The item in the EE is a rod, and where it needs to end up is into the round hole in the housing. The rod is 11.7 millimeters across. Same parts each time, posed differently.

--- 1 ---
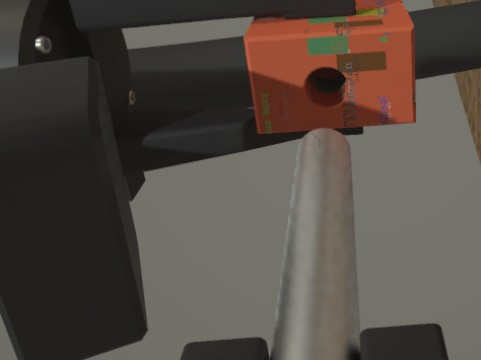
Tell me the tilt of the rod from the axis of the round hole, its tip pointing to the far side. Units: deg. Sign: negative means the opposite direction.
0
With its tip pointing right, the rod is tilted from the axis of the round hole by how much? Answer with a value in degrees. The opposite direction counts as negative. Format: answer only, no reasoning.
0
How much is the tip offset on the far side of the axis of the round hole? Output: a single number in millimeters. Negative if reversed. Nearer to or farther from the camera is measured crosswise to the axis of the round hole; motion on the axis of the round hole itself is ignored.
0
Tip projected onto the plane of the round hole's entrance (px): (326, 87)

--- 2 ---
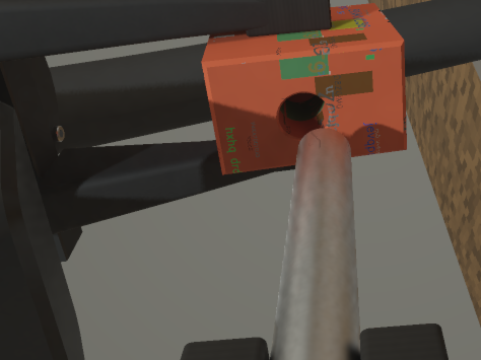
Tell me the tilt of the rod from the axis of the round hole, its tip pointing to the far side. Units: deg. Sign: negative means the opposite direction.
1
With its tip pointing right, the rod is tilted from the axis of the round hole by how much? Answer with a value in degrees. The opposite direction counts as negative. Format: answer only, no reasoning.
7
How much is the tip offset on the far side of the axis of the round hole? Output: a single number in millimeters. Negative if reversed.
3
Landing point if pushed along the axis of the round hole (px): (318, 125)

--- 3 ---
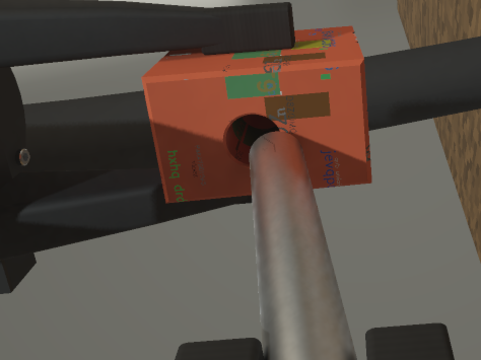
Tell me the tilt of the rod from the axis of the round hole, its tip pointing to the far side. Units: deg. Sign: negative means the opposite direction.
-3
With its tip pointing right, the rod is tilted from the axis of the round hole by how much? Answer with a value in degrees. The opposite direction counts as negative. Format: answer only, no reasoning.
-9
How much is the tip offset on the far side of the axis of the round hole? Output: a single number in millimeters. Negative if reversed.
2
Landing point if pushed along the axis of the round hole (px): (276, 152)
